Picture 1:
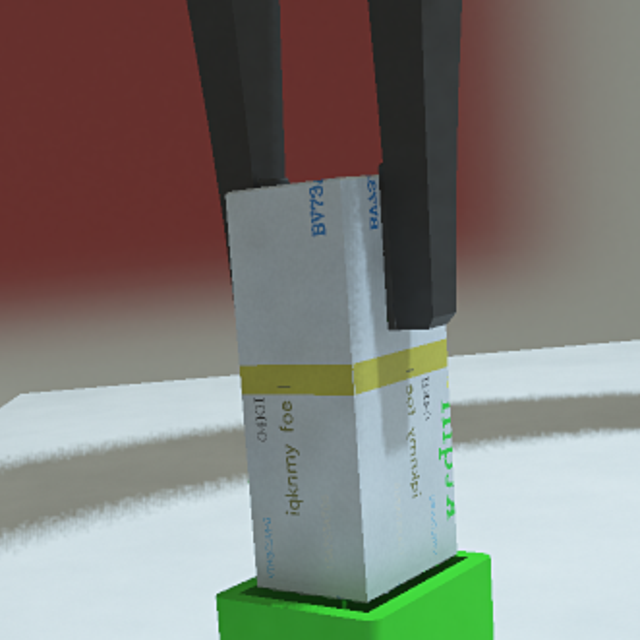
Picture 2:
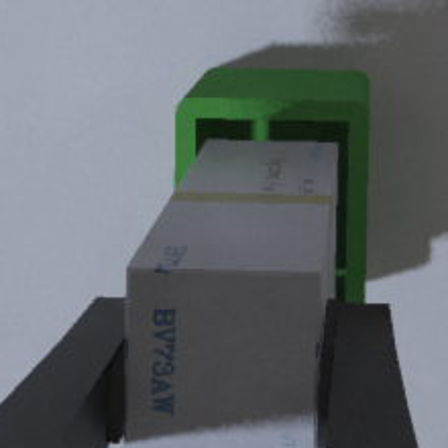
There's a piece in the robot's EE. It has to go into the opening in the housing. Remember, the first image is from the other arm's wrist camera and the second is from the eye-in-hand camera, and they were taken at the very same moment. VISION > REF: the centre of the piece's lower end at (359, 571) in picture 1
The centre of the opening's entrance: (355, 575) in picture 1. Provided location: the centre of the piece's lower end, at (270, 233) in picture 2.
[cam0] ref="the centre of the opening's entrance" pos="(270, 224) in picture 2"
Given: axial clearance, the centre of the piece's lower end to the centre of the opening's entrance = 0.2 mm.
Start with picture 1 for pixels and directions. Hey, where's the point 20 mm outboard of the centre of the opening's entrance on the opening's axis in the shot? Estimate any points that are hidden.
(347, 462)
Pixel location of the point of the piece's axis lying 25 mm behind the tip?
(349, 430)
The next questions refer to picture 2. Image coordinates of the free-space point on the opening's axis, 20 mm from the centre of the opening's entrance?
(259, 262)
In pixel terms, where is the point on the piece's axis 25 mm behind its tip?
(256, 284)
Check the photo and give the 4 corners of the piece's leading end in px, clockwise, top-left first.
(210, 141), (335, 144), (331, 325), (206, 322)
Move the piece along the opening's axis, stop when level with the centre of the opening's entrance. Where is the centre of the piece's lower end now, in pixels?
(270, 233)
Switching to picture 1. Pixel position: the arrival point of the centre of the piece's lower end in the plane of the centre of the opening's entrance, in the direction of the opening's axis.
(359, 572)
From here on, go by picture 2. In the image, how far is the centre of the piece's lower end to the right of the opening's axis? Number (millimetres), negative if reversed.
0.5
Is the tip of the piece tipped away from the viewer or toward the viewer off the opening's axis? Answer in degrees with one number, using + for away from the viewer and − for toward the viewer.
0
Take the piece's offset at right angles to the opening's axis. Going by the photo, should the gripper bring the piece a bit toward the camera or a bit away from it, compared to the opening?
A bit toward the camera, 1.5 mm.
